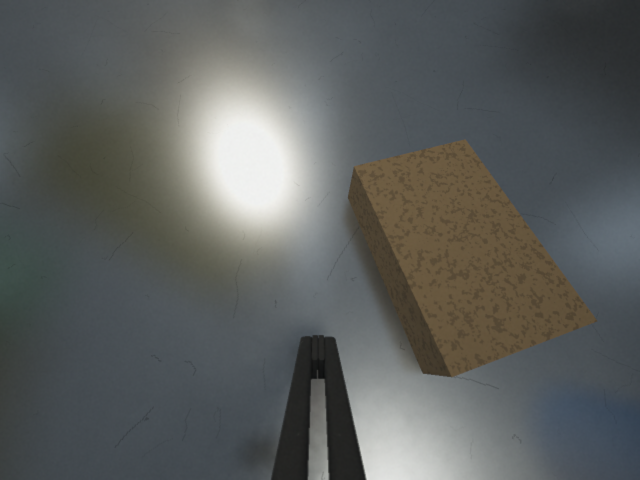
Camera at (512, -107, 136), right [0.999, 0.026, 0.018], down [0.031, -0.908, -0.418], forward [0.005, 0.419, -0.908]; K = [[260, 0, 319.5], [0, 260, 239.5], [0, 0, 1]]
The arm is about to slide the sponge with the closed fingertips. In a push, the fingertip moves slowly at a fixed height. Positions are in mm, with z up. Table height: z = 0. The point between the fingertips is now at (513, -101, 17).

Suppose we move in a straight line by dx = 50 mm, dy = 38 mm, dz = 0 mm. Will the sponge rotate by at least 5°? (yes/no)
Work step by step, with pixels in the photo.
The push goes from (317, 343) to (422, 263).
In the photo, it goes mostly right.
The center of mass is at (445, 246).
The push's line passes through the center of mass.
Pushing right, through the center of mass, slides it with almost no turn.
Answer: no
